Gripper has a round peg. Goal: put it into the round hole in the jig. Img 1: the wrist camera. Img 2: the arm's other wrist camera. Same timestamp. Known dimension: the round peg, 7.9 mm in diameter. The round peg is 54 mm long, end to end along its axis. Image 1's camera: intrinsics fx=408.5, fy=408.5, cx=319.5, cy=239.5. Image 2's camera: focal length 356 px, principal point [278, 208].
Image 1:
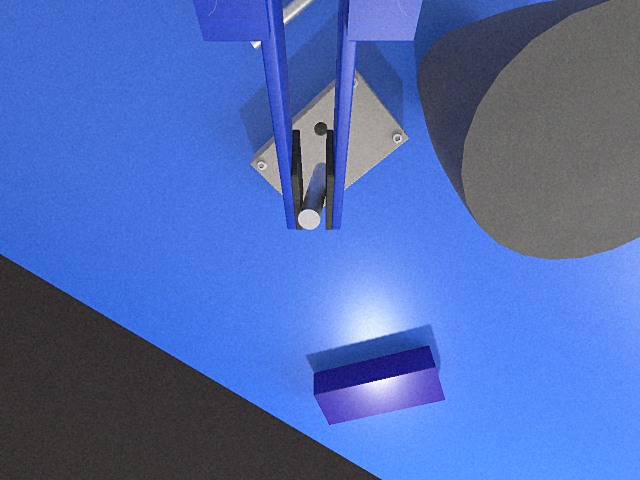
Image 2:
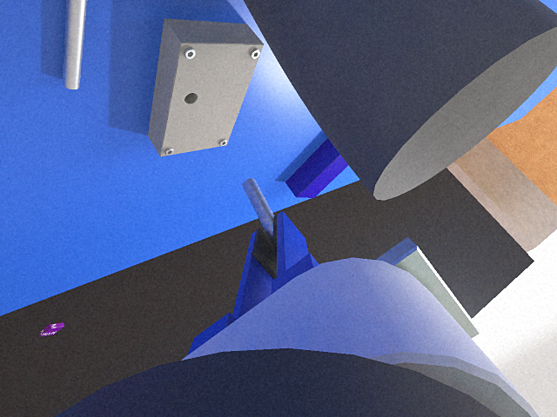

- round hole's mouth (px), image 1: [320, 128]
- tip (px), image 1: [322, 170]
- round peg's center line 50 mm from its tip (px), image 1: [310, 214]
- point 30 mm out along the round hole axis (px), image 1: [320, 143]
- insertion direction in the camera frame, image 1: [0.00, -0.51, 0.86]
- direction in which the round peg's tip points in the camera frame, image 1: [0.09, -0.47, 0.88]
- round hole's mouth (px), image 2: [191, 98]
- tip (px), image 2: [248, 182]
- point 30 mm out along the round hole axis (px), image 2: [213, 132]
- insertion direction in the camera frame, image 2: [-0.53, -0.77, 0.35]
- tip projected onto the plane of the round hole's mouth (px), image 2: [192, 98]
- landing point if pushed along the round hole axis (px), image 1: [321, 130]
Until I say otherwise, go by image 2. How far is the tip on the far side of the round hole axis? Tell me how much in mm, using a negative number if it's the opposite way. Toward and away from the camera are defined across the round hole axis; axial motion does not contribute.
+1
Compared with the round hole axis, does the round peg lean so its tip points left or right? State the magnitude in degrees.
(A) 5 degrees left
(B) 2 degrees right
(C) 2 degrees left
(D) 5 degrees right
D
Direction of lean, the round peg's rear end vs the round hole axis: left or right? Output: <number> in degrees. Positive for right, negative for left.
-5
